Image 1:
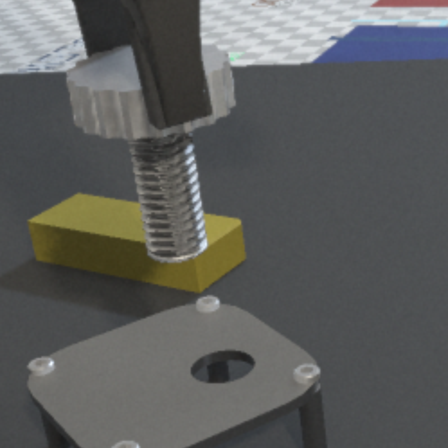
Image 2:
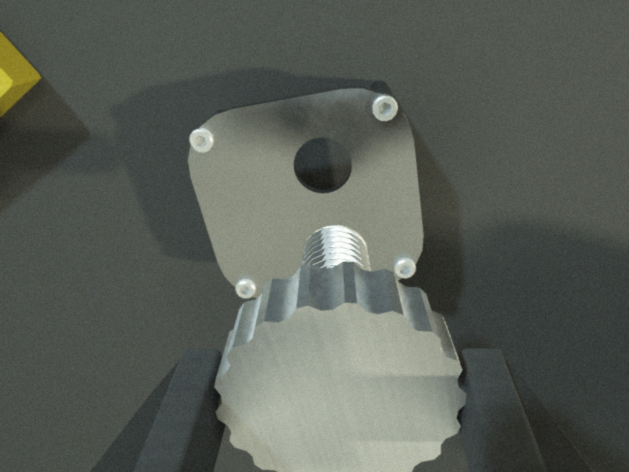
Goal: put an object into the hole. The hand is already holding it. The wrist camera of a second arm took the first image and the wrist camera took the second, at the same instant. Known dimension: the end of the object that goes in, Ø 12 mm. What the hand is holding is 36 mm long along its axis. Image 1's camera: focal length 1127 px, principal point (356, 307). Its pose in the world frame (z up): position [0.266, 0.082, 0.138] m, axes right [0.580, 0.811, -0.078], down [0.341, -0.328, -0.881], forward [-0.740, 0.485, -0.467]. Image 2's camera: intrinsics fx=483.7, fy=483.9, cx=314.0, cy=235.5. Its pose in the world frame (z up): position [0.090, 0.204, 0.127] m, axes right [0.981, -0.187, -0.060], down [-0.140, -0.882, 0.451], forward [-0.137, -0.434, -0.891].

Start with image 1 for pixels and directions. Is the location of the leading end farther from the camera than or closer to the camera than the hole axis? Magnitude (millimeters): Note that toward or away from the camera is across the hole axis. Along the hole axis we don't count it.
closer, 5.1 mm
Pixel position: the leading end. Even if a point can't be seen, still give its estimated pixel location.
(177, 249)
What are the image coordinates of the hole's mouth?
(222, 366)
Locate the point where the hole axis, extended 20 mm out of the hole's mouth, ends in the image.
(209, 281)
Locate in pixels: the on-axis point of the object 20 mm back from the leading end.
(162, 152)
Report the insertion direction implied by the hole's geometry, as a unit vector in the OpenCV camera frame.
[0.08, 0.88, 0.47]
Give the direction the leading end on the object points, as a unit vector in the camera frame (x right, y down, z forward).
[0.06, 0.87, 0.50]
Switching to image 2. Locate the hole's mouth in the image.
(322, 166)
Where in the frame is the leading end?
(335, 252)
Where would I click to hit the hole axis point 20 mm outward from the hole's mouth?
(317, 199)
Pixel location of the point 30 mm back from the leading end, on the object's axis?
(338, 367)
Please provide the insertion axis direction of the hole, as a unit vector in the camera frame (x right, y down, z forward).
[0.06, -0.45, 0.89]
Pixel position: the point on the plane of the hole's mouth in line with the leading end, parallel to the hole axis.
(338, 191)
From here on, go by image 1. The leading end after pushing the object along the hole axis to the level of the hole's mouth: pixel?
(200, 382)
